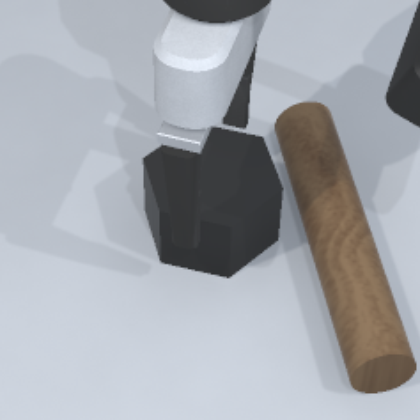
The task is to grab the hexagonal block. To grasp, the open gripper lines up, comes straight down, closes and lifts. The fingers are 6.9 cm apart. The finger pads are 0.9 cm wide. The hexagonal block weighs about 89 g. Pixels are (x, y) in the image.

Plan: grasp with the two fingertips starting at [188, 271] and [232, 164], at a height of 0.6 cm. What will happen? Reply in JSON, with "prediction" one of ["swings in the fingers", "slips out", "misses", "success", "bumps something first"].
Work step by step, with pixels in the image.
Way in: clear.
The fingers overlap it by 3.0 cm from their tips.
Width at the pads: 5.5 cm
Once gripped, the pads press on it head-on.
Weight: about 89 g
Center of mass: [211, 199], 0.1 cm horizontally from the middle of where it's gripped
The pads can hold that.
Answer: {"prediction": "success"}
